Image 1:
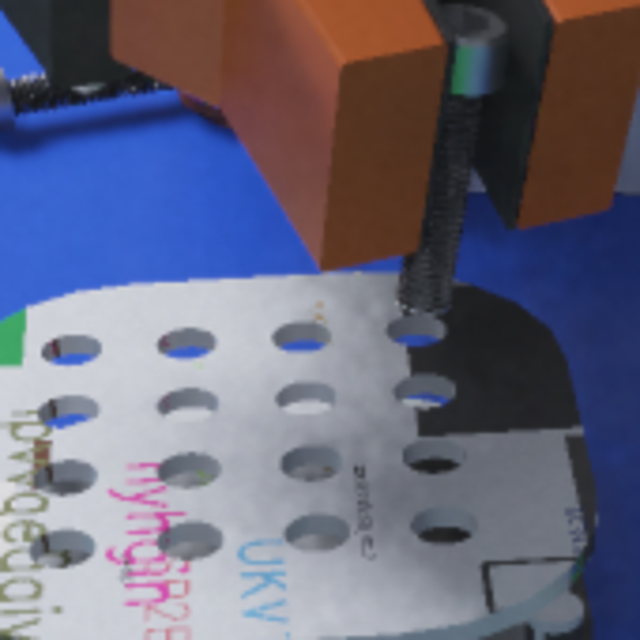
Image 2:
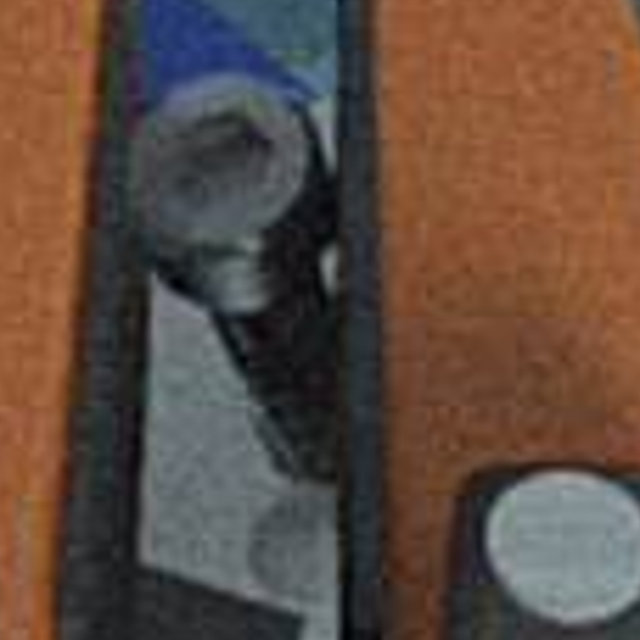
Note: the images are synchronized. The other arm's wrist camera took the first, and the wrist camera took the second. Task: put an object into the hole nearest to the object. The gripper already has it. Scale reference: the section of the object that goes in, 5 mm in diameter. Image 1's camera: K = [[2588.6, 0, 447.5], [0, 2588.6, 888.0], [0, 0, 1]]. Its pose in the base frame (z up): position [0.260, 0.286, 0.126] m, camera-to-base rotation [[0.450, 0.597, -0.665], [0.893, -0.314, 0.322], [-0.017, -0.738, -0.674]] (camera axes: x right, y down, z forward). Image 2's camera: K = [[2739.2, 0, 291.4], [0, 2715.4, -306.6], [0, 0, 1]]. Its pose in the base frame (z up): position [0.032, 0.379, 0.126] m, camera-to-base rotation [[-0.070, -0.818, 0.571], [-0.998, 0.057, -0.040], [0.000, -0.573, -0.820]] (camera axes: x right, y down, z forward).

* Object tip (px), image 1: x=422, y=302
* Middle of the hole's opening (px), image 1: x=434, y=455
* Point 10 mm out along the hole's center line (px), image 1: x=431, y=362
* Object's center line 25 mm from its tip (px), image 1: x=464, y=35
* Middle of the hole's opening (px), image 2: x=306, y=544
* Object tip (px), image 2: x=321, y=437
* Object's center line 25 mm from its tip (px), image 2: x=222, y=173
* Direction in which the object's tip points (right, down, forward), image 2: [0.15, 0.60, 0.78]
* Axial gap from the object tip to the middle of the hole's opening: 16.0 mm
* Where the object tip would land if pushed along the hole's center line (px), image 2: x=318, y=551
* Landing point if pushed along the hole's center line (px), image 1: x=426, y=455
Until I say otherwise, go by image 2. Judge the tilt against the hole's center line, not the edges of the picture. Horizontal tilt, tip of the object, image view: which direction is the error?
Right
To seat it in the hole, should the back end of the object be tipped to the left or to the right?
right
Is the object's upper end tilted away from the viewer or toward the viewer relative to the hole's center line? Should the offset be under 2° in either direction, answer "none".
Away
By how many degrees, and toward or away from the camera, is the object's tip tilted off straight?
2.5 degrees, toward the camera.
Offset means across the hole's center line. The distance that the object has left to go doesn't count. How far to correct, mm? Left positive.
0.6 mm
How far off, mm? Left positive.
-0.6 mm
